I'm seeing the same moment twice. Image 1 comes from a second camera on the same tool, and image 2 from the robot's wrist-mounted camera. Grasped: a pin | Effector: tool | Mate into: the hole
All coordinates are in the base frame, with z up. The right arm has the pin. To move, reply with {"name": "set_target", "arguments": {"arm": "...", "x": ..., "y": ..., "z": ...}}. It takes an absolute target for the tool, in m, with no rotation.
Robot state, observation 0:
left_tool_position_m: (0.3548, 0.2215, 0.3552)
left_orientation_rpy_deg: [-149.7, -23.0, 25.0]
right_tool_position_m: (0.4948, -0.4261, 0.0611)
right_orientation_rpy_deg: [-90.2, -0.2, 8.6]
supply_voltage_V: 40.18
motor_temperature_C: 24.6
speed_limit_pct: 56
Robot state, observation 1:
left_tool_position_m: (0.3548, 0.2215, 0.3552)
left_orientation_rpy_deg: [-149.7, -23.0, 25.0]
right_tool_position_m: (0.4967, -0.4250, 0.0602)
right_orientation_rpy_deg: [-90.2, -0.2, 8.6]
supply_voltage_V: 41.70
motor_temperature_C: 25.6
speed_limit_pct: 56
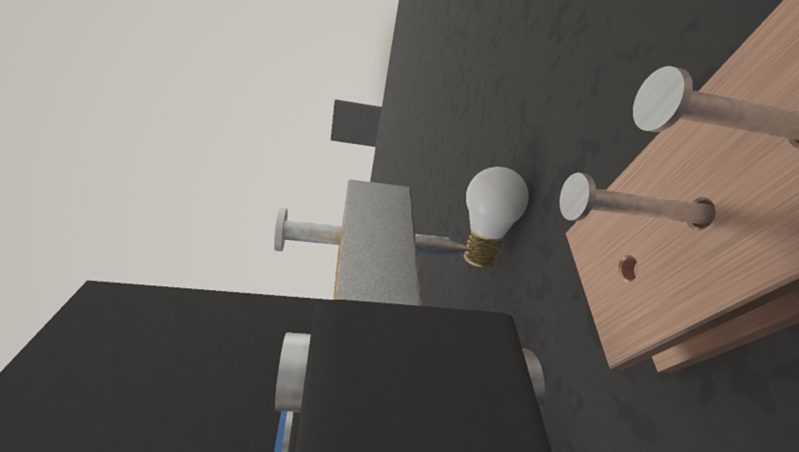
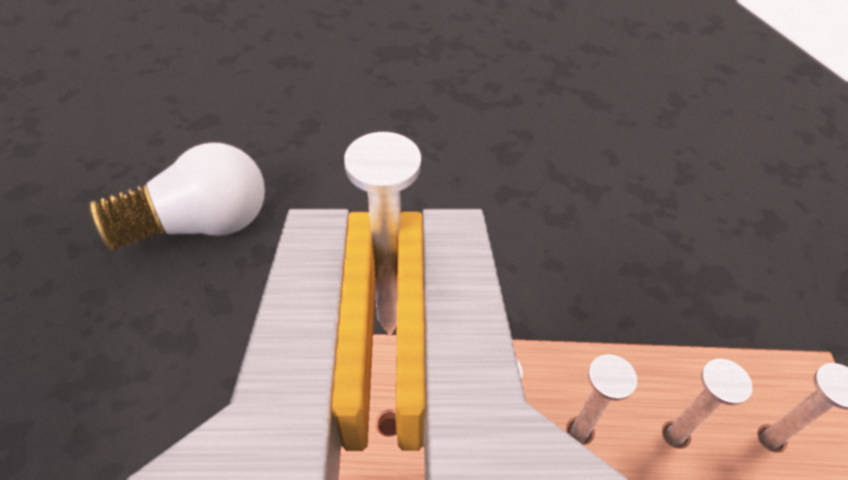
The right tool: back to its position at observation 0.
{"name": "set_target", "arguments": {"arm": "right", "x": 0.4948, "y": -0.4261, "z": 0.0611}}
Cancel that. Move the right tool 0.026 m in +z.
{"name": "set_target", "arguments": {"arm": "right", "x": 0.4967, "y": -0.4250, "z": 0.0862}}
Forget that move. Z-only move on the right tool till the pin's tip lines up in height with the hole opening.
{"name": "set_target", "arguments": {"arm": "right", "x": 0.4967, "y": -0.4250, "z": 0.0304}}
